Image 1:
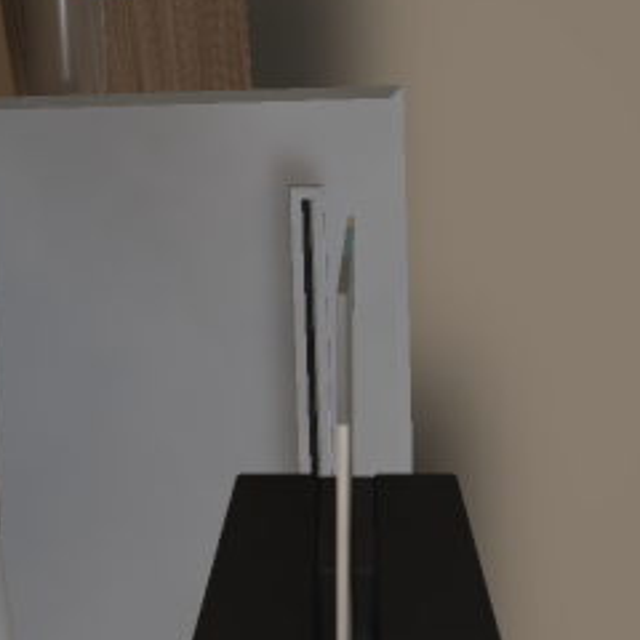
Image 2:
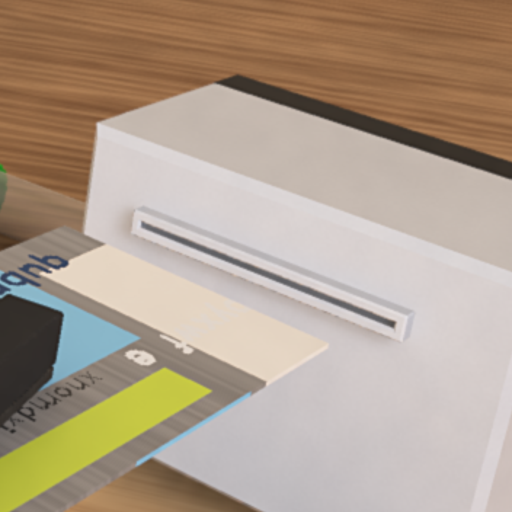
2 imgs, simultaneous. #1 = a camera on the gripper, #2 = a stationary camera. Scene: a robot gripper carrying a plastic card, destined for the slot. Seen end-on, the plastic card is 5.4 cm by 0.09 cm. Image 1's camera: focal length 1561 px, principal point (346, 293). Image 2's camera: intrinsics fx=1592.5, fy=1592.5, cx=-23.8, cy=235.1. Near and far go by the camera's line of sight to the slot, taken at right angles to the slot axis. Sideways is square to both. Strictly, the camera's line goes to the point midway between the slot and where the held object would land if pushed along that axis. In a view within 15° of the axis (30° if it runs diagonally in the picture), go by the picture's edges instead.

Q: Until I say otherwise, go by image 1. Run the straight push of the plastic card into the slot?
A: Not yet. Shift the plastic card 6.2 mm left and 0.6 mm toward the top of the picture. Then push it straight in.
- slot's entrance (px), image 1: (311, 378)
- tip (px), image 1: (351, 417)
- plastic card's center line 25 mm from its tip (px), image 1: (349, 458)
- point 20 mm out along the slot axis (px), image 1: (306, 403)
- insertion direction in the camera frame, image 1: [0.01, -0.12, 0.99]
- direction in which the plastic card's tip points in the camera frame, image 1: [0.01, -0.12, 0.99]
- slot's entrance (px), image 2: (259, 273)
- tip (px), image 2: (189, 283)
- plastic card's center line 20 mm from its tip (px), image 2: (121, 316)
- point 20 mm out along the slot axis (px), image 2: (201, 303)
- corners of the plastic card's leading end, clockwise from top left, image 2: (71, 227), (321, 339), (320, 344), (70, 232)
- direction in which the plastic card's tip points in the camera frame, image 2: [0.64, -0.25, 0.72]
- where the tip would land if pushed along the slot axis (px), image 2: (269, 243)
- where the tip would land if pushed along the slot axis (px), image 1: (352, 382)
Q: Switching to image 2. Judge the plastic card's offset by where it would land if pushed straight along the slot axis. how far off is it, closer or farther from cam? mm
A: closer, 4.8 mm
